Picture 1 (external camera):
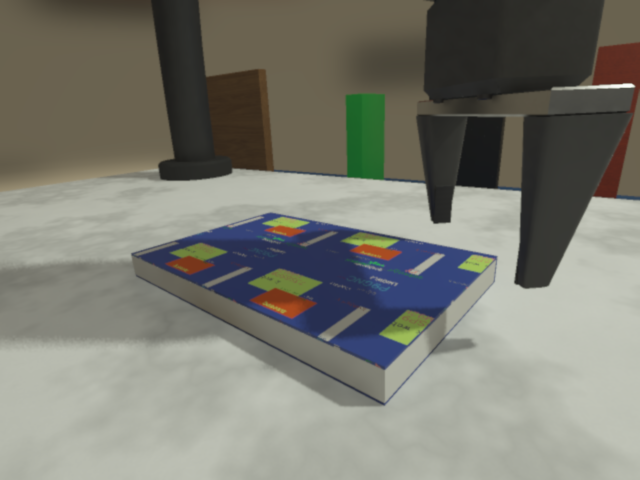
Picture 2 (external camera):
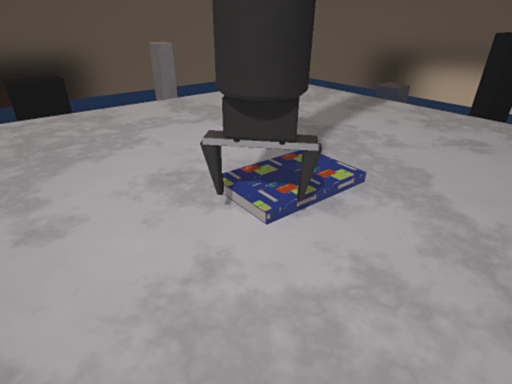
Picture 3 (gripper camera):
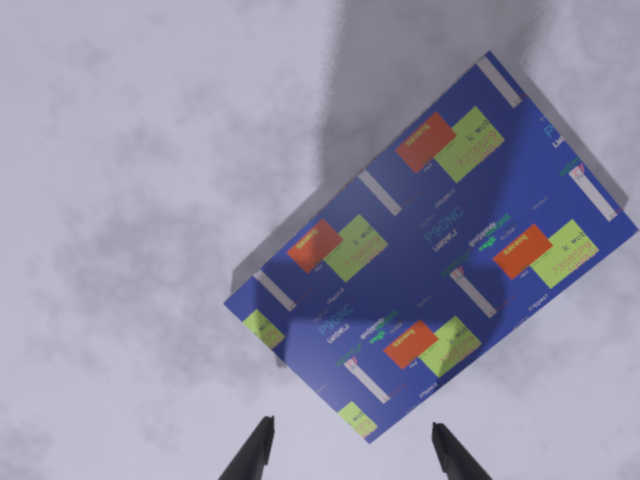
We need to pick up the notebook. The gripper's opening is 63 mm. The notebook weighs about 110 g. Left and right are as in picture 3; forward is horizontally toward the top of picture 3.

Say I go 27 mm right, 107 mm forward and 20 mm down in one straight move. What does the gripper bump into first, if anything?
The notebook
